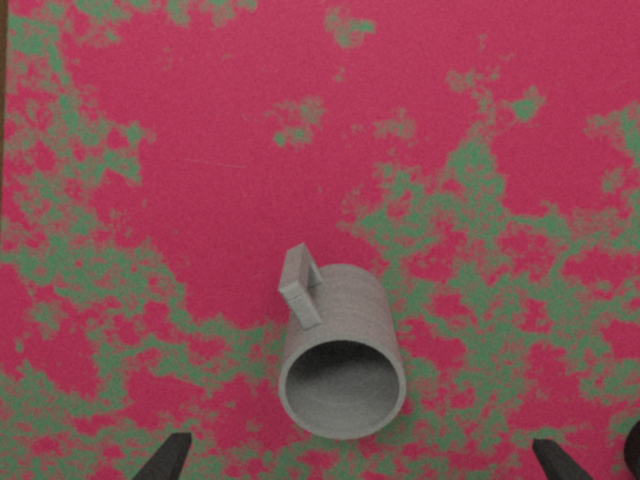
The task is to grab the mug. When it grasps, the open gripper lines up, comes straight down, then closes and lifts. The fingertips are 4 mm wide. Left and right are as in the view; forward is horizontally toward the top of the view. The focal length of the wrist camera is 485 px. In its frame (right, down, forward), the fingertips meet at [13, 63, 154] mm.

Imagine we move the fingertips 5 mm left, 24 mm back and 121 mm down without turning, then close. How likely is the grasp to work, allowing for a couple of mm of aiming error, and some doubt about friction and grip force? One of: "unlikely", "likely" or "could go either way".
likely

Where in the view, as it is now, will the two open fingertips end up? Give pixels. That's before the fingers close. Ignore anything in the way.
[244, 312] and [434, 315]

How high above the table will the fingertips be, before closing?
60 mm

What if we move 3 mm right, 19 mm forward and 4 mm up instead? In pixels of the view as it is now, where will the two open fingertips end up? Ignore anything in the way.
[193, 395] and [559, 401]

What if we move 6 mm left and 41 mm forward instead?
[159, 323] and [534, 328]

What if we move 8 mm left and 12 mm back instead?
[171, 465] and [502, 472]

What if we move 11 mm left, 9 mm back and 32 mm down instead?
[187, 394] and [466, 398]
